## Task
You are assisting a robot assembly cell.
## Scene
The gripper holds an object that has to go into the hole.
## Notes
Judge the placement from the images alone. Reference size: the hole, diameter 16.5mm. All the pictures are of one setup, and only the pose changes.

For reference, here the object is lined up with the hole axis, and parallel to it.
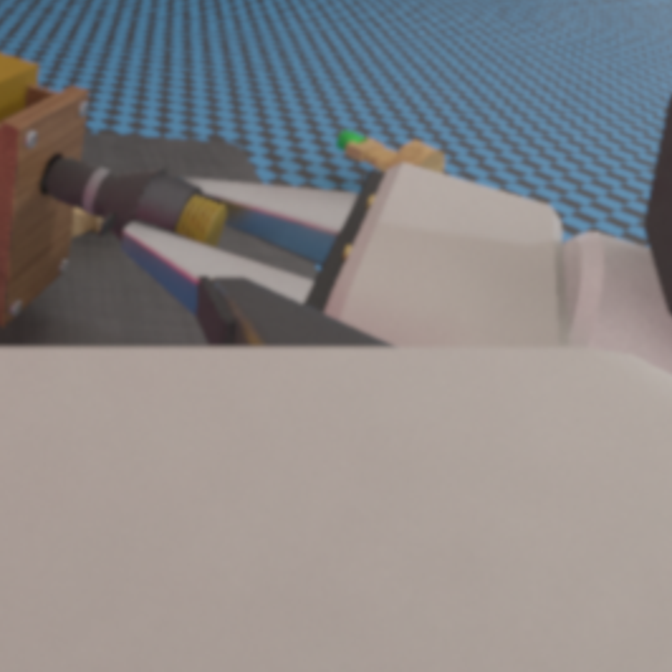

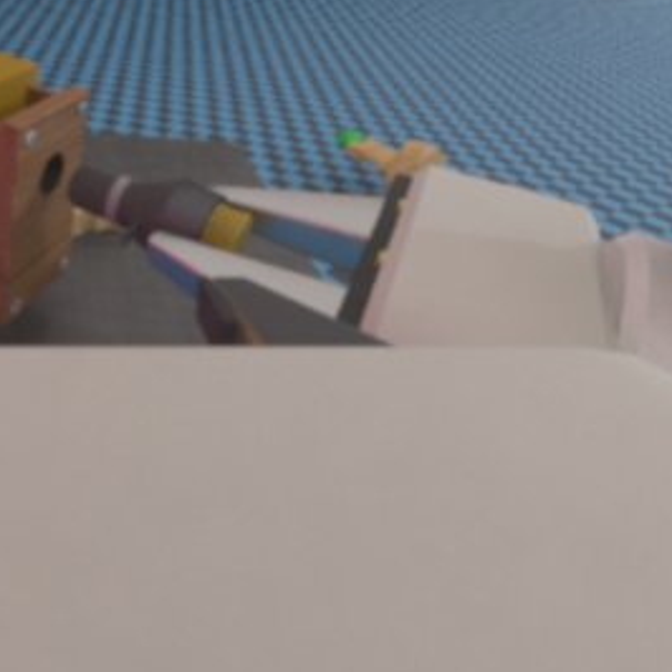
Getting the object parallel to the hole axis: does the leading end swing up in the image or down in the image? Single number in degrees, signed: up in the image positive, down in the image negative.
0
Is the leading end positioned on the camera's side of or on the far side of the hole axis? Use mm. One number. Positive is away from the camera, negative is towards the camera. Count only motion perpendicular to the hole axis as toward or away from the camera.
0
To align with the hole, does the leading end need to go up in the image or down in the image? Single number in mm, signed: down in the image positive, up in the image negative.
0

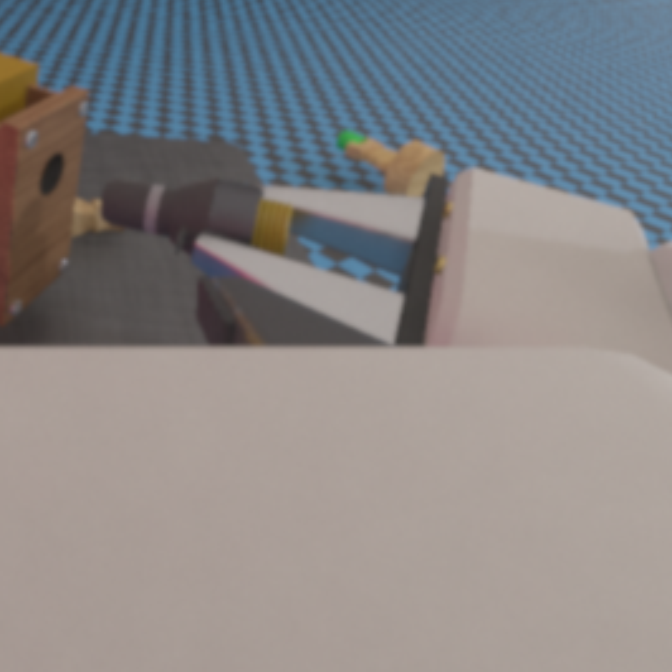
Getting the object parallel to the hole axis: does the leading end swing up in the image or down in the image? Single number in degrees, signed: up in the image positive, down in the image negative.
9
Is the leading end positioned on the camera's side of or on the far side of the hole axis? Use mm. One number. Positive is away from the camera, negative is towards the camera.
-1
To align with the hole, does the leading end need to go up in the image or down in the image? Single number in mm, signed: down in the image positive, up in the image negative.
-2

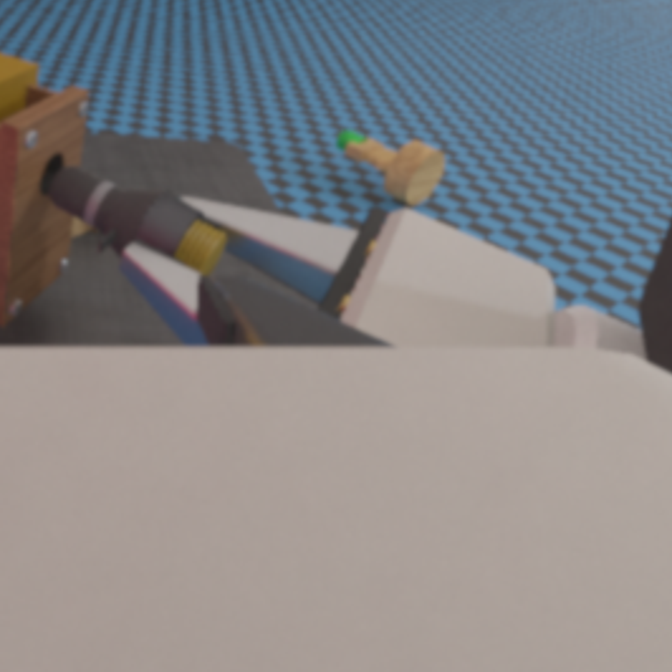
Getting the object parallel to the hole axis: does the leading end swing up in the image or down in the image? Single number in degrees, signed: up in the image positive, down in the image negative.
-6
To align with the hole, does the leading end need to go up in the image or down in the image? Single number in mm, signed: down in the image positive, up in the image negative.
-2

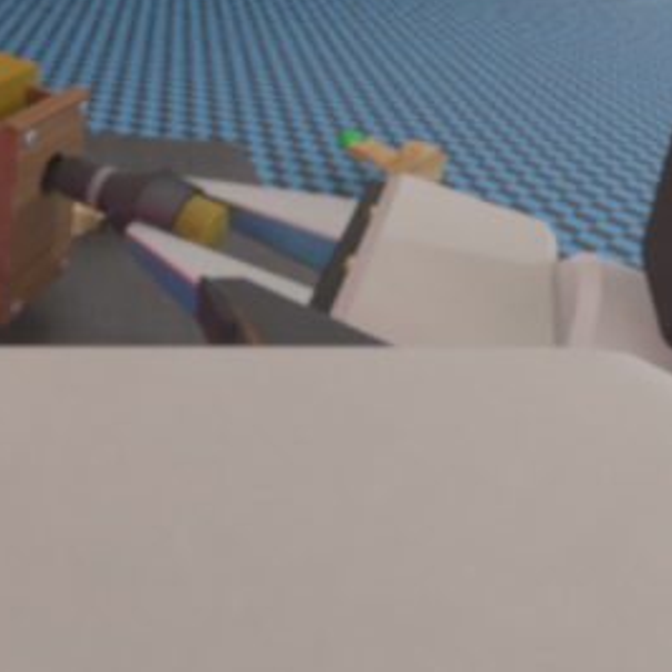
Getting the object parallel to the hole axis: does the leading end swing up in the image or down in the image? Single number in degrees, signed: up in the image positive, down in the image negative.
-3
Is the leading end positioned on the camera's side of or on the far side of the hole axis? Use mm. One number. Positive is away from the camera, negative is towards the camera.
5
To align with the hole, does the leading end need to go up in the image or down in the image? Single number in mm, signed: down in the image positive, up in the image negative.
2

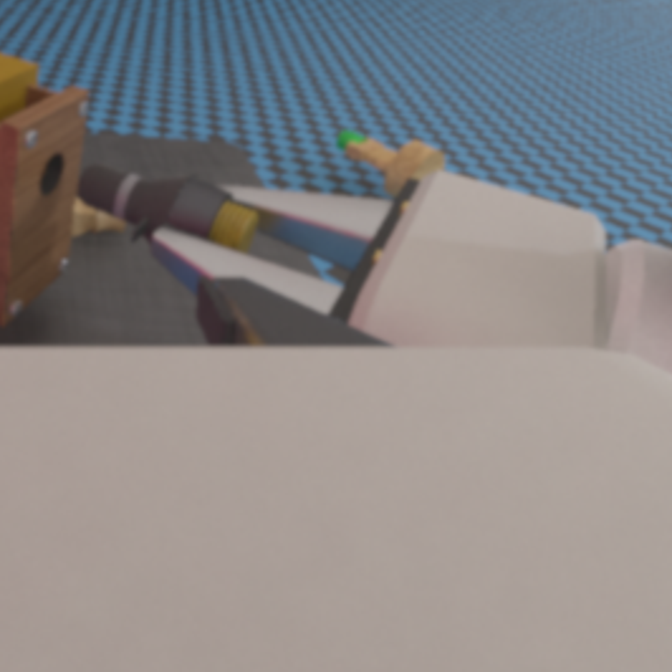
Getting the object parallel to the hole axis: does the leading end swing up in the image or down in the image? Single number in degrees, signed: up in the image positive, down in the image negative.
0
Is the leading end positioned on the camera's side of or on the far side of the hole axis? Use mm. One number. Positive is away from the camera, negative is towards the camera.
6
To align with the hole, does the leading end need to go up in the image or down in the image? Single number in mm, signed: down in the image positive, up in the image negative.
2
